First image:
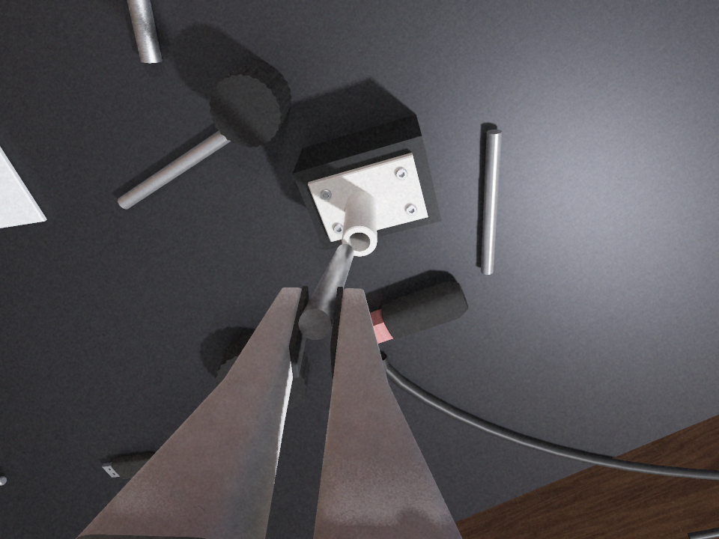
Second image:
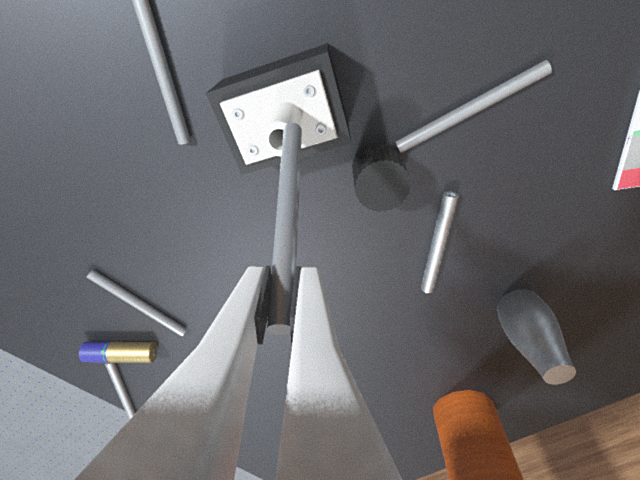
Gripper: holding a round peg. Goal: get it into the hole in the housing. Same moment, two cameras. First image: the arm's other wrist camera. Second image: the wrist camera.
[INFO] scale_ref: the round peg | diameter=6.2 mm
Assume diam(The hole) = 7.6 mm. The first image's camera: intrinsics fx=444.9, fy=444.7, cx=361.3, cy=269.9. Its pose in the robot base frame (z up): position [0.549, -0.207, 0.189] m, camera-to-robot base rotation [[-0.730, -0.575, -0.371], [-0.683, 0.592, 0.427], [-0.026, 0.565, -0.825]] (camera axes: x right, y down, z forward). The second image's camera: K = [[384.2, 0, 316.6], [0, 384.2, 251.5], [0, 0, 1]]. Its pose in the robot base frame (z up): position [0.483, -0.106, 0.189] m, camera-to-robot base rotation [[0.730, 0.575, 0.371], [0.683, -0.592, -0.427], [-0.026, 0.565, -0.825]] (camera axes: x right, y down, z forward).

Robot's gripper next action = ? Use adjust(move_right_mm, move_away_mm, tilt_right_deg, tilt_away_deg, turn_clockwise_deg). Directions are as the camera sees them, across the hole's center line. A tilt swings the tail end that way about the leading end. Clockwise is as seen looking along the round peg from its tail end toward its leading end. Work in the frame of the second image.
adjust(-3.4, 4.9, -8, -20, 0)
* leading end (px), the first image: [345, 252]
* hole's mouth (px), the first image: [359, 242]
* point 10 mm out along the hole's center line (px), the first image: [358, 258]
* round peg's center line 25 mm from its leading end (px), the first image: [338, 269]
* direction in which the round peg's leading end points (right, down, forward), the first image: [0.04, -0.23, 0.97]
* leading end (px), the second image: [292, 130]
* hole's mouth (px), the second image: [279, 139]
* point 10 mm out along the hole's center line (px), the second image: [276, 149]
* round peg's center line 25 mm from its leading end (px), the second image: [289, 185]
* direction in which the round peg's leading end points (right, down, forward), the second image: [0.00, -0.83, 0.56]
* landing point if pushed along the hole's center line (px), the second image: [293, 129]
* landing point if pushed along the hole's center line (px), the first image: [345, 250]
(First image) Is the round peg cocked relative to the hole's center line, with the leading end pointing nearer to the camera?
no
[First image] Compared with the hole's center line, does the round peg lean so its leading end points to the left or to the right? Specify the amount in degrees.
2.8° right
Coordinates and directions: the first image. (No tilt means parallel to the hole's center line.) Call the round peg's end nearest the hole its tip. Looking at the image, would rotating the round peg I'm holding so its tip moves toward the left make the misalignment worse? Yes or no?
No
